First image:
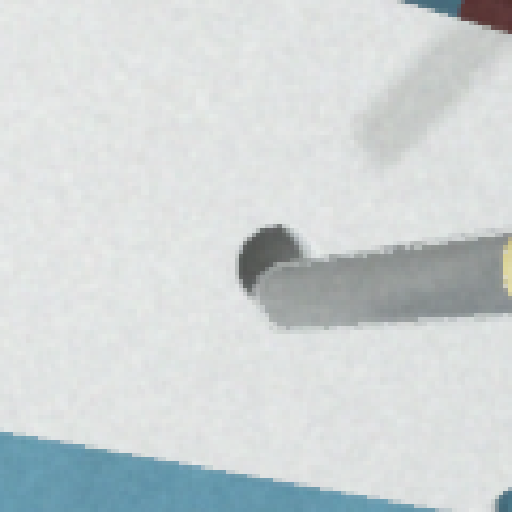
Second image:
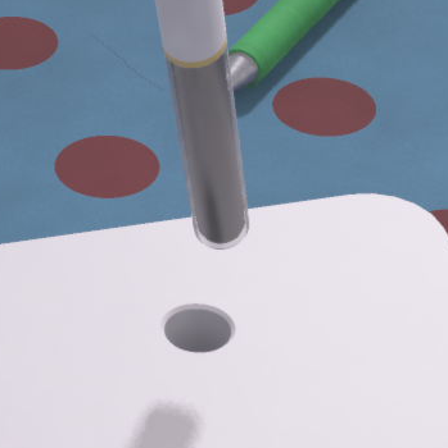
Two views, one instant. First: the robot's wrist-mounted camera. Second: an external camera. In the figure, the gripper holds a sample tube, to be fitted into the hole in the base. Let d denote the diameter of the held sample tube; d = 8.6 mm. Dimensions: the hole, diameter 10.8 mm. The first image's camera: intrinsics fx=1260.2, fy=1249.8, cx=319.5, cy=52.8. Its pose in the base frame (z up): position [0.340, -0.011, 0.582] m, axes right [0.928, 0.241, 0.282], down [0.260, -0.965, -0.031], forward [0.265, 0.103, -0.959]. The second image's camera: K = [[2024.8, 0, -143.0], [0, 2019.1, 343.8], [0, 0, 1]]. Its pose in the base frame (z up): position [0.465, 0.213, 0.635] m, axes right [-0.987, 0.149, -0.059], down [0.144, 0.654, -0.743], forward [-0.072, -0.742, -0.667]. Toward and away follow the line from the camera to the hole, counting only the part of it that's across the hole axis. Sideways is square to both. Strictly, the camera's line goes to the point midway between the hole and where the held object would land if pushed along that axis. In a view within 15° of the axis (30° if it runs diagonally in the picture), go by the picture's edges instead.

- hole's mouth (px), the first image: (277, 265)
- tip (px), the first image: (281, 299)
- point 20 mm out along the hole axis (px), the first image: (319, 287)
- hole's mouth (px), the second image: (197, 327)
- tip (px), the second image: (221, 228)
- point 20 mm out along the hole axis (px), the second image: (204, 231)
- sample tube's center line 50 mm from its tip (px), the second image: (192, 26)
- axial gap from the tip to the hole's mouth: 18 mm
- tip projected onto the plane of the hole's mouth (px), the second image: (215, 314)
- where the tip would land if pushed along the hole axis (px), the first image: (247, 278)
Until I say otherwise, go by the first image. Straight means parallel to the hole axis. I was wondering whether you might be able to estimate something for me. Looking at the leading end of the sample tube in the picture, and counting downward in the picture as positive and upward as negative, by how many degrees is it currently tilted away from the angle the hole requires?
+18°
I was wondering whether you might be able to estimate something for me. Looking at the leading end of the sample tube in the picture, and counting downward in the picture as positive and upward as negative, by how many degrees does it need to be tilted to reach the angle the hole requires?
-18°
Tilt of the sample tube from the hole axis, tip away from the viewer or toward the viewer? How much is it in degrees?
toward, 8°
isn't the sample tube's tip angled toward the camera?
yes
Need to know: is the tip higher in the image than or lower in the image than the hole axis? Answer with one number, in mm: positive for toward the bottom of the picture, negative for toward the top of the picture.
+4
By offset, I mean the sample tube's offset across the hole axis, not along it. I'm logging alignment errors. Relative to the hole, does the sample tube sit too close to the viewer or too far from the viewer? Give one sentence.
It sits too close to the viewer.
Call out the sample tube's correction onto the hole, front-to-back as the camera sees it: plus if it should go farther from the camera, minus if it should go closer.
+3 mm
